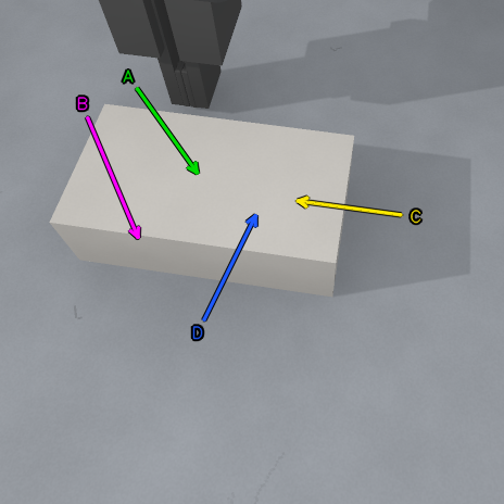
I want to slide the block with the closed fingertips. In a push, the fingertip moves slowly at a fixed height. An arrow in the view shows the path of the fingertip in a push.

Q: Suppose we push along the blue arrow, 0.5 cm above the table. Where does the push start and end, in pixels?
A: From (204, 319) to (255, 216)

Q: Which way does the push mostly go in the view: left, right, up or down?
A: up

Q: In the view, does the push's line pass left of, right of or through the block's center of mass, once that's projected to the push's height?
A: Right of it

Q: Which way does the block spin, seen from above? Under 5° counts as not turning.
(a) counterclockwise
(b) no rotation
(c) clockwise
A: a
